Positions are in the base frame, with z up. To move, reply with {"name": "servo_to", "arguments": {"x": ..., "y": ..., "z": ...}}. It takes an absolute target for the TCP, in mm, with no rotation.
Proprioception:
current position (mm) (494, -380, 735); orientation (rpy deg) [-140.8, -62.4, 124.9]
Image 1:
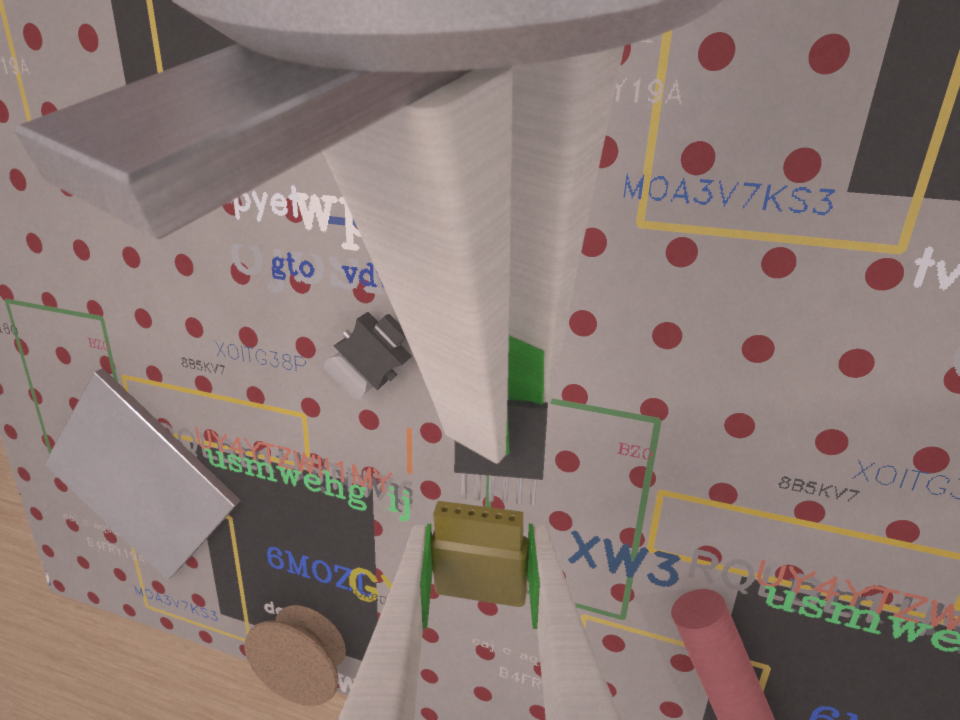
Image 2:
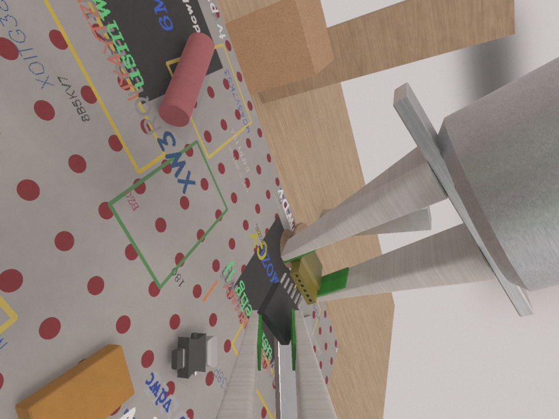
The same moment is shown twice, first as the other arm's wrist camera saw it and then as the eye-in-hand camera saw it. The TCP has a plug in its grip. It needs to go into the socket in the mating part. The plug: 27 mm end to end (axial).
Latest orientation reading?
[-140.8, -62.4, 124.9]
